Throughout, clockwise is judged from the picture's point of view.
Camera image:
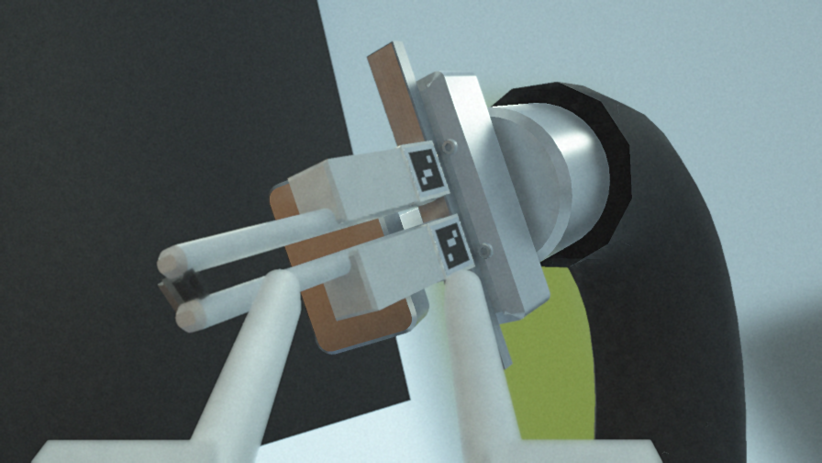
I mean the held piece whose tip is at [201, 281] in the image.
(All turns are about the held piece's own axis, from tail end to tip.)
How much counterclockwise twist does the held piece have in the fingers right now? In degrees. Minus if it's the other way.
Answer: +14
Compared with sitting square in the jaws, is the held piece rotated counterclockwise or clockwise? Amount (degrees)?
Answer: 14° counterclockwise
